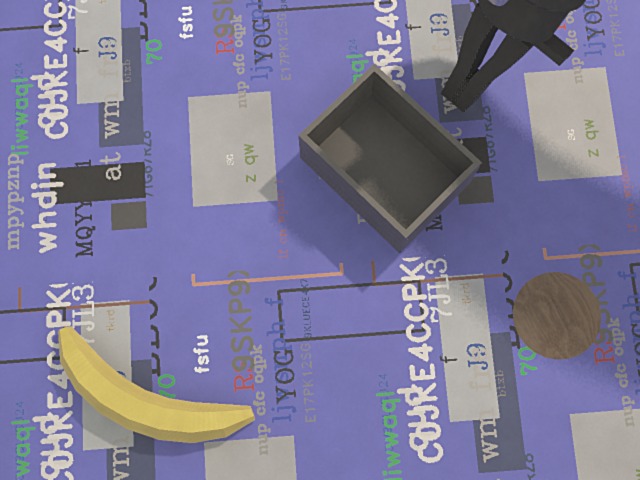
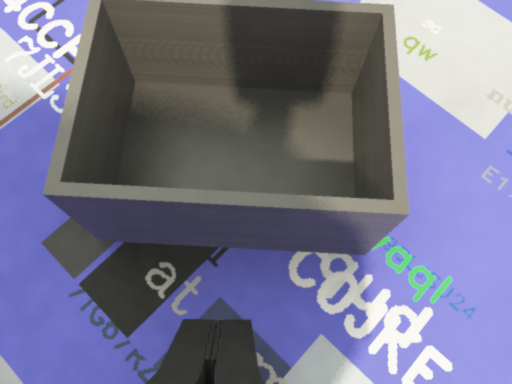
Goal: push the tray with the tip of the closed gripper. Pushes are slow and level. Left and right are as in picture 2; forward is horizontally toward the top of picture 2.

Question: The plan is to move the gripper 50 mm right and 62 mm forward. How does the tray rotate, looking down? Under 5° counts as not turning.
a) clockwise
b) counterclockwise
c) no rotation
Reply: b
